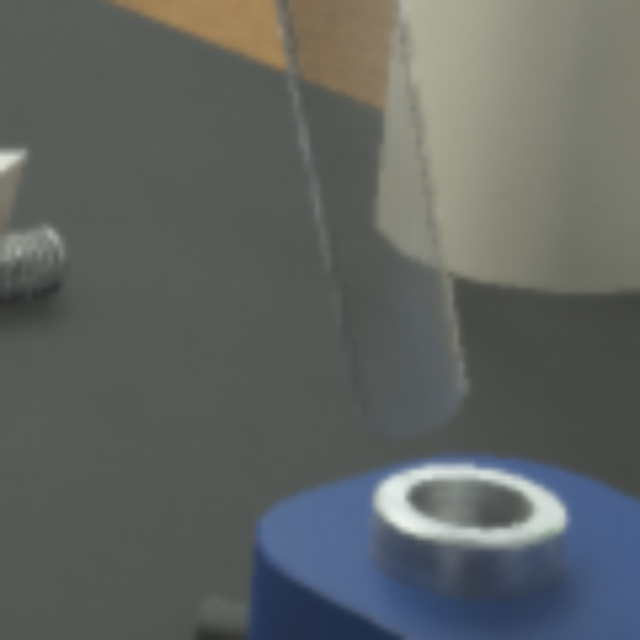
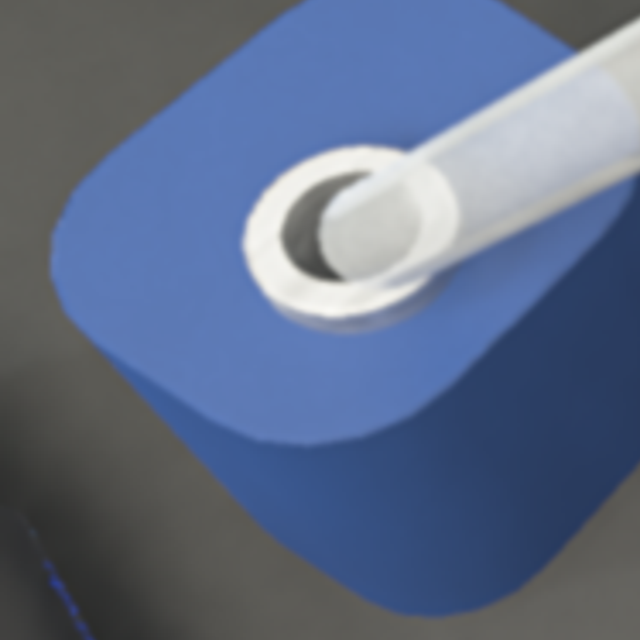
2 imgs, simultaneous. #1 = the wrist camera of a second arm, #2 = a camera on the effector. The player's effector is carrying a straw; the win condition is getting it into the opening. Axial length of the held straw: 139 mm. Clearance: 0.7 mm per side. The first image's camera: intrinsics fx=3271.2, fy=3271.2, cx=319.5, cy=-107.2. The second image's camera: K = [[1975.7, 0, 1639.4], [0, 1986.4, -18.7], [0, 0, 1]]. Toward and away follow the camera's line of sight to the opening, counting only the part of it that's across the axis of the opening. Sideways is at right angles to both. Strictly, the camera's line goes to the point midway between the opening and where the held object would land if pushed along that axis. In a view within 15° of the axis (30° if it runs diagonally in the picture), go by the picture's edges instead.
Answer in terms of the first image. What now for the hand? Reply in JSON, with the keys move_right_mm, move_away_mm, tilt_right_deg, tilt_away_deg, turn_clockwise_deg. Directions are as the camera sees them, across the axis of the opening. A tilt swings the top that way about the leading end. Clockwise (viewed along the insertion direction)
{"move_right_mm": 5.6, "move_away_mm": 4.2, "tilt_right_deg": 9, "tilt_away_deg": 32, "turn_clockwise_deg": 0}
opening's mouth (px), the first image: [470, 502]
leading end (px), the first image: [408, 390]
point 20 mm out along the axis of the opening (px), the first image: [496, 256]
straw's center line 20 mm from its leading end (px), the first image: [378, 216]
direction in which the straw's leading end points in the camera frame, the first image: [0.13, 0.72, 0.68]
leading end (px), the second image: [382, 235]
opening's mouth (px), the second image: [352, 226]
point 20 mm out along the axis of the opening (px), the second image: [293, 118]
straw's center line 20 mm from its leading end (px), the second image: [500, 172]
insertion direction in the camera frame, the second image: [-0.31, 0.50, 0.81]
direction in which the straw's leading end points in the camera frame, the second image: [-0.78, 0.30, 0.55]
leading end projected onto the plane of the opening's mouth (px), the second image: [407, 284]
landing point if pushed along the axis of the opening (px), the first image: [396, 516]
